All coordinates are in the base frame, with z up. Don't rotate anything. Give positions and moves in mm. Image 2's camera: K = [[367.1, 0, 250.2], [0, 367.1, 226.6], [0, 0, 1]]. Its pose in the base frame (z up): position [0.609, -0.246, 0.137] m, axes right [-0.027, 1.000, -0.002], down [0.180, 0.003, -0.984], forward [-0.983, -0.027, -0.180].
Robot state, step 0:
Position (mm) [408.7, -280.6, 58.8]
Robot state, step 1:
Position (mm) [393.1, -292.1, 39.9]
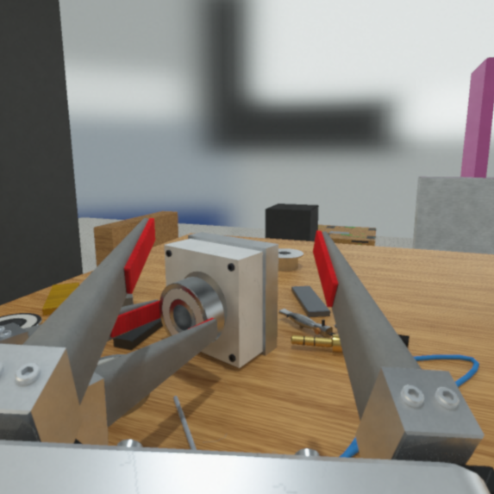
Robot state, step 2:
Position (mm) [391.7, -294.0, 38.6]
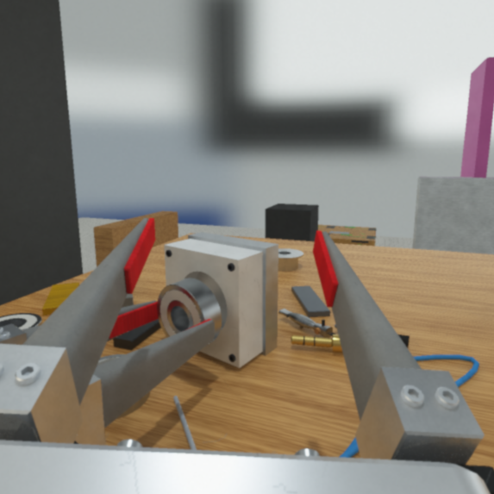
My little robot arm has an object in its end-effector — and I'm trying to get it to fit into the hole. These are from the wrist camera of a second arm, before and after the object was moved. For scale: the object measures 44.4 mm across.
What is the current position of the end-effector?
[391.7, -294.0, 38.6]
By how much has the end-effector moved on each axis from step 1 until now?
[-1.4, -1.9, -1.3]
